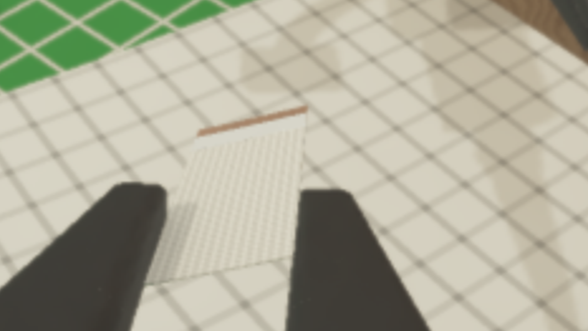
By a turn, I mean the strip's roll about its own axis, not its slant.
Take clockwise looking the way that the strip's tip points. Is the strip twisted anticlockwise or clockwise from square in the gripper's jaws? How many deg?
Anticlockwise, 15.0 degrees
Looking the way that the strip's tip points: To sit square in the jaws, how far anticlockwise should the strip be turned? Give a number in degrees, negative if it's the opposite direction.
-15.0
